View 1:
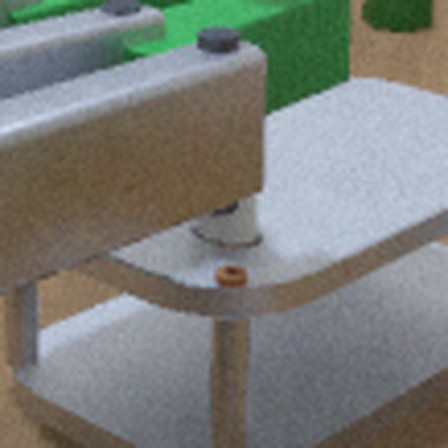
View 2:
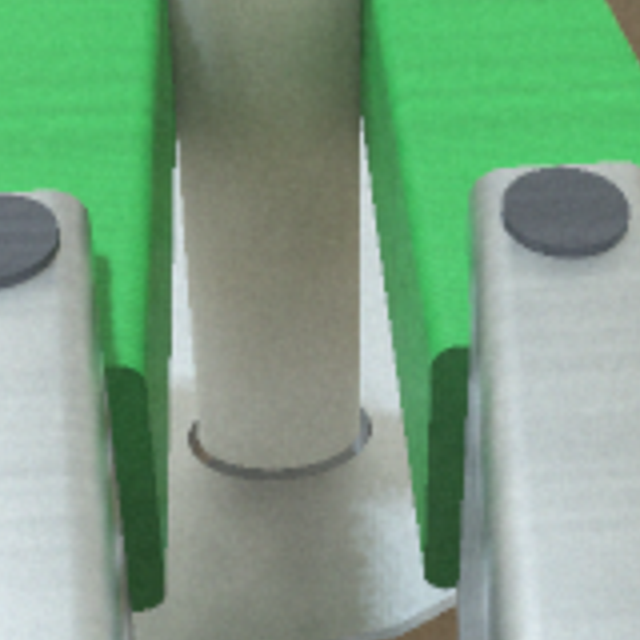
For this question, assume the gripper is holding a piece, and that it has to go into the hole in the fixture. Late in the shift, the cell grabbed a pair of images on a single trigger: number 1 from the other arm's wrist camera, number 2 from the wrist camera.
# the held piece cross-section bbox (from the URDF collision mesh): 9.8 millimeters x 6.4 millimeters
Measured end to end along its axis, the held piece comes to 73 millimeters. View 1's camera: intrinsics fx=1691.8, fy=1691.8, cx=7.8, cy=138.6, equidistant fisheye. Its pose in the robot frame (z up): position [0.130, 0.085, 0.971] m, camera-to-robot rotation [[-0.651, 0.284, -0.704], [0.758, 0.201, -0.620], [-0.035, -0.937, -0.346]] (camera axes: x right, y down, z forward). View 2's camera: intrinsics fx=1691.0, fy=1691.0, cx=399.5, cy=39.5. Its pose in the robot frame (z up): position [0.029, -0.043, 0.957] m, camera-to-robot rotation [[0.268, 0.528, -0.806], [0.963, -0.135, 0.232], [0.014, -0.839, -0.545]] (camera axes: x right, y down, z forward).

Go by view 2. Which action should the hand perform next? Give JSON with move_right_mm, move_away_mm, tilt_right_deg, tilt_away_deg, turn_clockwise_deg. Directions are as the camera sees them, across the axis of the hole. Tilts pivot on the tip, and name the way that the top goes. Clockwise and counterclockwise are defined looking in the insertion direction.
{"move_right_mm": 0.0, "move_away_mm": 0.3, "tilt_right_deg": 0, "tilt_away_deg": 0, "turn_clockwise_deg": -1}
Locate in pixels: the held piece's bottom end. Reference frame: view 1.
[225, 233]
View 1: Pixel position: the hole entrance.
[226, 233]
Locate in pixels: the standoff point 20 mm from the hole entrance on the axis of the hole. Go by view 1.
[228, 91]
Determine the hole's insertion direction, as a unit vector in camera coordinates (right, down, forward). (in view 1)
[0.04, 0.94, 0.35]
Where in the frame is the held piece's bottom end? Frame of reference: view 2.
[279, 433]
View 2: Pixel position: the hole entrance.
[280, 432]
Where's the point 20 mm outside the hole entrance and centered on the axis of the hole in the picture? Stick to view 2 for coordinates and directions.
[271, 170]
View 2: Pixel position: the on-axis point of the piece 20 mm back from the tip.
[270, 170]
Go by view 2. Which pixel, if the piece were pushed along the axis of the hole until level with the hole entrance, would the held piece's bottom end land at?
[279, 435]
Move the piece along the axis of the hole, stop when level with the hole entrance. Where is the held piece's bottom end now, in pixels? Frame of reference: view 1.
[225, 234]
